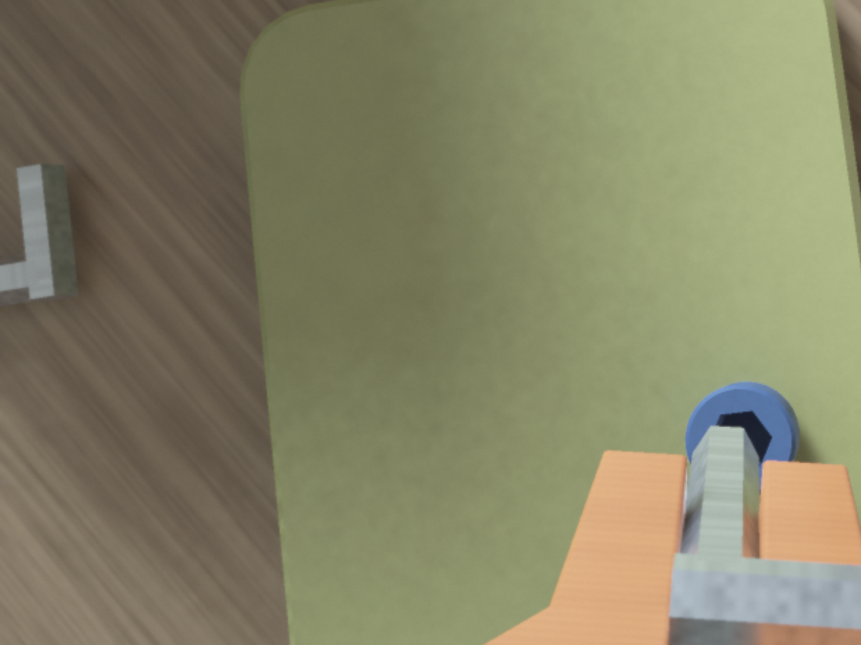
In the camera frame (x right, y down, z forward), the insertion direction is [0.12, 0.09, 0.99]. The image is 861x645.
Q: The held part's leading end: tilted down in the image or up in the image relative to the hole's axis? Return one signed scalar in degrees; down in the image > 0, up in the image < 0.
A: -10

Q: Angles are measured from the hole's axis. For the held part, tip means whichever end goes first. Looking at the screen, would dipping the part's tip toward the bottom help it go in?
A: Yes

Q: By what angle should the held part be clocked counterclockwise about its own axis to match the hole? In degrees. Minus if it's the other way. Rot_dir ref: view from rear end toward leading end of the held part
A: 11

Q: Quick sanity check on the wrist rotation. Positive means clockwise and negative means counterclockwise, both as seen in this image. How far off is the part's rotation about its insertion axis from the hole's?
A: 11°
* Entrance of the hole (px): (739, 441)
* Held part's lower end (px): (725, 453)
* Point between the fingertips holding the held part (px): (722, 513)
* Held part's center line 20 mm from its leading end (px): (721, 527)
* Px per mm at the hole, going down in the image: 10.4
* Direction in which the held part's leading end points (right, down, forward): [0.03, -0.09, 1.00]
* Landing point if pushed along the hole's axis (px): (740, 440)
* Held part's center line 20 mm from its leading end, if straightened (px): (697, 478)
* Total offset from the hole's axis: 0.0 mm
